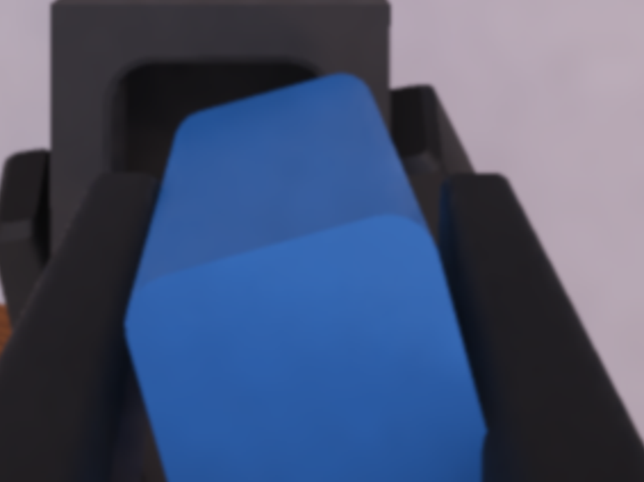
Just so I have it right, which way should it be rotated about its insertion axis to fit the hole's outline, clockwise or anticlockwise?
Clockwise
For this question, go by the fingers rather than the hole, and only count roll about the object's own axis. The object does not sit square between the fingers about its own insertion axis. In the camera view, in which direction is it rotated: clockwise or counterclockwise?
Counterclockwise
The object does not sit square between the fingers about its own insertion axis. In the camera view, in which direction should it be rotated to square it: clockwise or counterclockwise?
Clockwise
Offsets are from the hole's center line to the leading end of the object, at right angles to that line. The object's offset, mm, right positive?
9 mm
